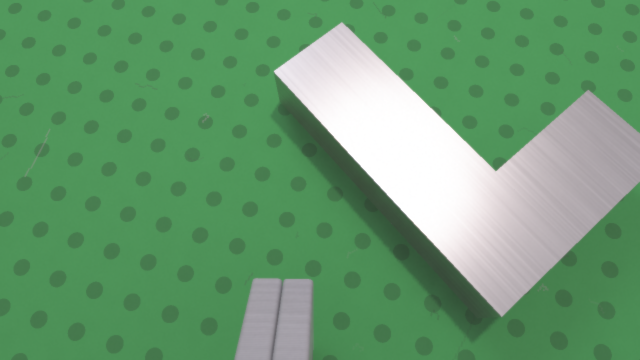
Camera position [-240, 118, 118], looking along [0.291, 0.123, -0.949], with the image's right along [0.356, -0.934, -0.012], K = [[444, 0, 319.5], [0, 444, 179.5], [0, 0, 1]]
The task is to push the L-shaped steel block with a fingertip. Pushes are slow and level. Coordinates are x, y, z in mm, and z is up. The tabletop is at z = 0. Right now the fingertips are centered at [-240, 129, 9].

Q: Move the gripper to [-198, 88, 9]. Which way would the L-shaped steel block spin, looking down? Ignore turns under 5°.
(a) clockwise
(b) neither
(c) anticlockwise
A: c

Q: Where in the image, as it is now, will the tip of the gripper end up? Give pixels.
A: [498, 207]

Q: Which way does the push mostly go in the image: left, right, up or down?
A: right

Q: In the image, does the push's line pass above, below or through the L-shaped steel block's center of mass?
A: Below it
